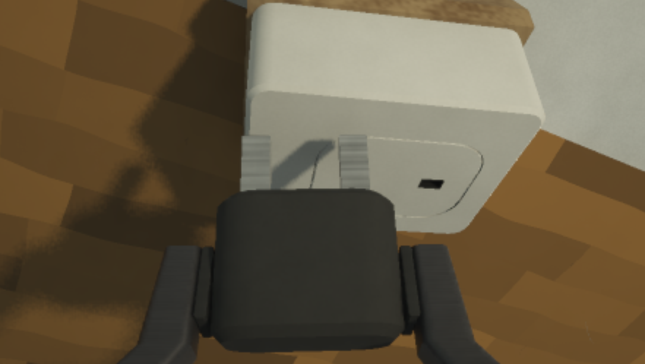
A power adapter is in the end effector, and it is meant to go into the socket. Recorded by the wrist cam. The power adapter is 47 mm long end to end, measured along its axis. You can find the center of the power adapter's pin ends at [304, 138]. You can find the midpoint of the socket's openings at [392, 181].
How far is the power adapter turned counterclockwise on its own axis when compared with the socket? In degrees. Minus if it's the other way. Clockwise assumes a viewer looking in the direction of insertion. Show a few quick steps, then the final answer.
Across its tip, its midline runs from [243, 138] to [365, 137]
Matched to the socket, that would run from [243, 134] to [364, 141]
So it's rolled about 7° counterclockwise
So: 7
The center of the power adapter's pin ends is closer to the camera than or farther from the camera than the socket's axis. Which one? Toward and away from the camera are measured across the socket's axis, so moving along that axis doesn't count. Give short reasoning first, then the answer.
Tip at [304, 138], socket at [392, 181]
Gap along the axis ≈ 4.7 mm
Pushed straight in, it lands at [304, 122]
Its miss has a component of 64.5 px closer to the camera
Scale that way ≈ 2.41 px/mm
Offset = 64.5 / 2.41 = 26.8 mm
So: closer
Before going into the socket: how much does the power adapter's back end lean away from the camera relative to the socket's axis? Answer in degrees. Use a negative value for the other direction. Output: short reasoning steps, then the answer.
Tip at [304, 138]
30 mm back along its center line: [306, 262]
If it were straight, that would be at [305, 253]
The difference has a component of 11.7 px farther from the camera
At about 2.27 px/mm, that's 11.7 / 2.27 = 5.2 mm
Its back end leans asin(5.2 / 30) = 10° that way, so its tip points closer to the camera
So: 10
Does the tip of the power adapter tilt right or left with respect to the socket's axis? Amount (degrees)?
1° right
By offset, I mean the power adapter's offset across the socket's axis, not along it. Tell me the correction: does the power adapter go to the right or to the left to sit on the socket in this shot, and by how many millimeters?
To the right, 21.4 millimeters
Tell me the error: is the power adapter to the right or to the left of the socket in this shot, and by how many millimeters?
To the left, 21.4 millimeters
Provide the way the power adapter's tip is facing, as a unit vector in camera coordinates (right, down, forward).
[-0.03, -0.92, 0.38]
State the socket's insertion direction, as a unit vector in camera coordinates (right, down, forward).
[-0.02, -0.84, 0.54]
